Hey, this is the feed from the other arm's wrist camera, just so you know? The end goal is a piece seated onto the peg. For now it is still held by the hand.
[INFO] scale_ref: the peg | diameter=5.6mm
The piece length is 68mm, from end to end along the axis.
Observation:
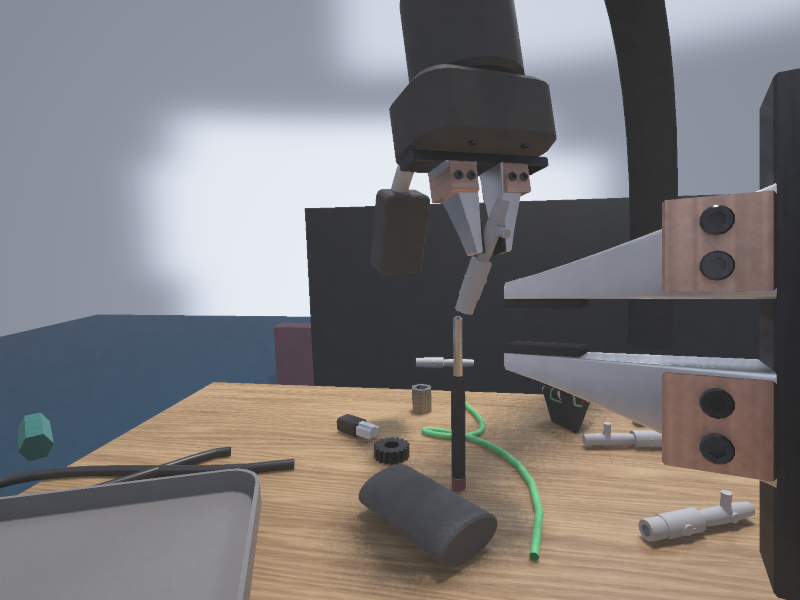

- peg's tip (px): (457, 316)
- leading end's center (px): (463, 311)
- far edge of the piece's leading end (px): (463, 309)
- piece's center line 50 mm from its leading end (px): (492, 230)
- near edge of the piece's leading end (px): (463, 313)
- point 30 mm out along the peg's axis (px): (457, 266)
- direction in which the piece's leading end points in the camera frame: [-0.29, 0.92, 0.26]
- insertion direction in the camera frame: [0.02, 0.99, 0.15]
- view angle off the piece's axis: 76°
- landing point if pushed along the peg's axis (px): (463, 317)
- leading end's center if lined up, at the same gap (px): (457, 310)
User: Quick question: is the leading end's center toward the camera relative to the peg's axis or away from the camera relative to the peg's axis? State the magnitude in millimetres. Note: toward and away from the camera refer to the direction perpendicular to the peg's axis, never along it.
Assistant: Hard to tell from this view: somewhere between 12.0 mm toward and 2.0 mm away. A closer look or another angle would help.
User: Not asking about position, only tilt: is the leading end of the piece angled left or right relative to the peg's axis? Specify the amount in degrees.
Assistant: left, 19°
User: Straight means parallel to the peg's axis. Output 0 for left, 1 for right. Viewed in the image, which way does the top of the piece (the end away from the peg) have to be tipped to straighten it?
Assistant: 0
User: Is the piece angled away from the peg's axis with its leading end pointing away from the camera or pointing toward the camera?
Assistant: away
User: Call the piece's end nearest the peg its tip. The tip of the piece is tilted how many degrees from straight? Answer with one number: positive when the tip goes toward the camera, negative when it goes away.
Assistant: -5°
